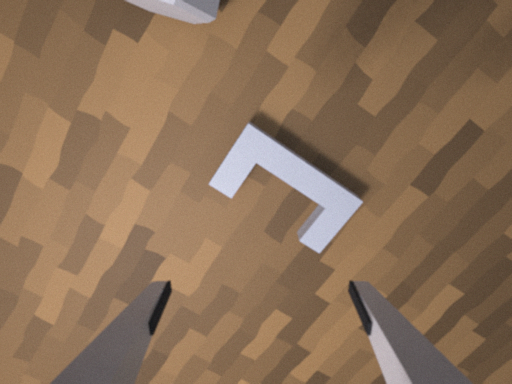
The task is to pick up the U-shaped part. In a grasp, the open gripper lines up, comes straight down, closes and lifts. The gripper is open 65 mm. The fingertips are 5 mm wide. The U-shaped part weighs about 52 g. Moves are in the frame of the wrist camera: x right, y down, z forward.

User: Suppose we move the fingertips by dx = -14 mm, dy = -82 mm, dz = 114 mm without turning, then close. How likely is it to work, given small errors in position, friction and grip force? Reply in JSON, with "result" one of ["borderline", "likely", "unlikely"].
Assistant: {"result": "unlikely"}

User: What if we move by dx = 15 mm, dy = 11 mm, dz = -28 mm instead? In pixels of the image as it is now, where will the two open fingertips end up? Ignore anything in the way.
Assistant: (197, 356) and (435, 356)

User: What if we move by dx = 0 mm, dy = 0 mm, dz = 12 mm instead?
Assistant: (179, 276) and (339, 276)

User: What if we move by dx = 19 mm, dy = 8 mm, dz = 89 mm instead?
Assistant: (237, 256) and (336, 256)

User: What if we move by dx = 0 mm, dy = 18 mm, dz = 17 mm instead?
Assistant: (182, 315) and (336, 315)

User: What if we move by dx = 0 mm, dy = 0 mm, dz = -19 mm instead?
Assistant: (154, 305) and (367, 305)

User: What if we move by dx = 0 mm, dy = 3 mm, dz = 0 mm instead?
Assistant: (171, 293) and (348, 293)

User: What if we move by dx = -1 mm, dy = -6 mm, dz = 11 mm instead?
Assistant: (177, 261) and (337, 261)

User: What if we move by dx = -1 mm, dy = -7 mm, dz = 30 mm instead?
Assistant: (187, 250) and (326, 250)
